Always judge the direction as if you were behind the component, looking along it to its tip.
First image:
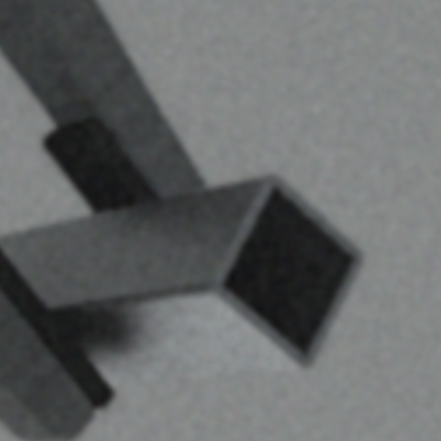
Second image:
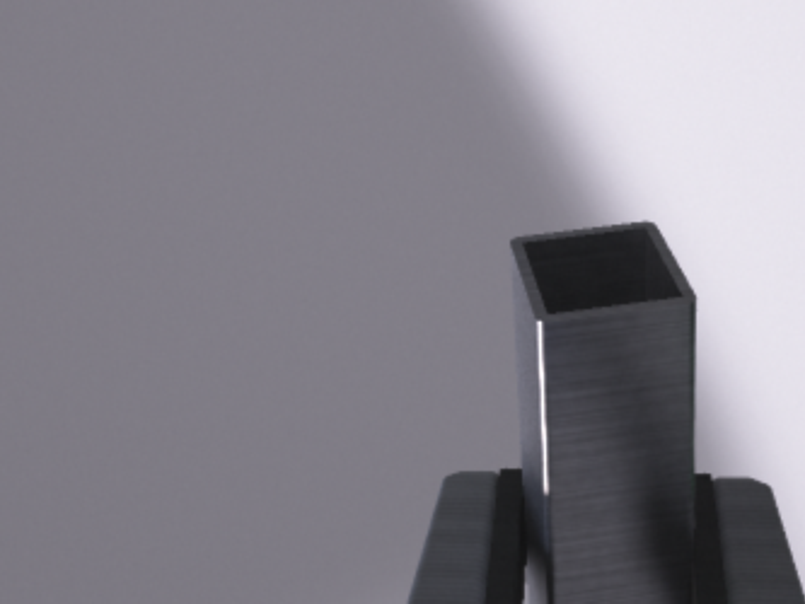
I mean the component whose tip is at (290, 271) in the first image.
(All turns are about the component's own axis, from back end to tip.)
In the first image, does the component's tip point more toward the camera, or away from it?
Toward

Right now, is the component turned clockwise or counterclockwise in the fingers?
Clockwise

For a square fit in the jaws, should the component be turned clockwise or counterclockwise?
Counterclockwise
